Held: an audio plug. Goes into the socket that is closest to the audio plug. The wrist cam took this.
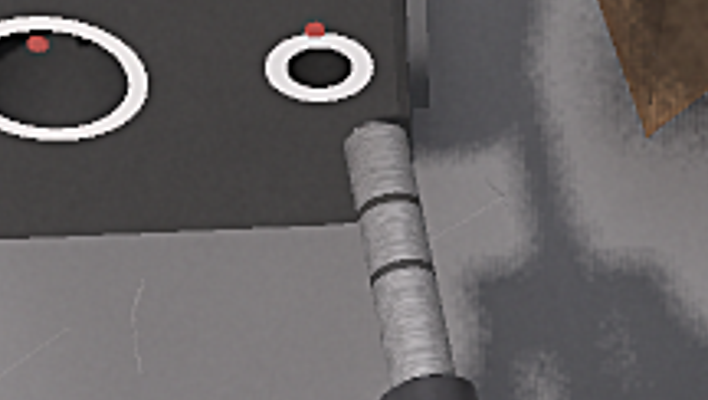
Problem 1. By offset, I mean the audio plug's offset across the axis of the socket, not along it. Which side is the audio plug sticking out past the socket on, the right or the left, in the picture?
right
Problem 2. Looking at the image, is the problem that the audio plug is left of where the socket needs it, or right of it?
It's right of it.
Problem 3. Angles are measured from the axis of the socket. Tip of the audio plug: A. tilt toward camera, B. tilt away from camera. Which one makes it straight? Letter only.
B
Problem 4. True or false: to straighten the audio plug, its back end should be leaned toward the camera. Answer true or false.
true
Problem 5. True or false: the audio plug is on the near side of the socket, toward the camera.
False
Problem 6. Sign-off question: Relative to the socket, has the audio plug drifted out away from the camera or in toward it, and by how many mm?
Out away from the camera, 2.1 mm
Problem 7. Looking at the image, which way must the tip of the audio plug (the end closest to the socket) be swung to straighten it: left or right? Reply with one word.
right
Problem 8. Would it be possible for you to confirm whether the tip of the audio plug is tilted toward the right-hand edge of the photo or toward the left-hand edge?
It is tilted toward the left-hand edge.
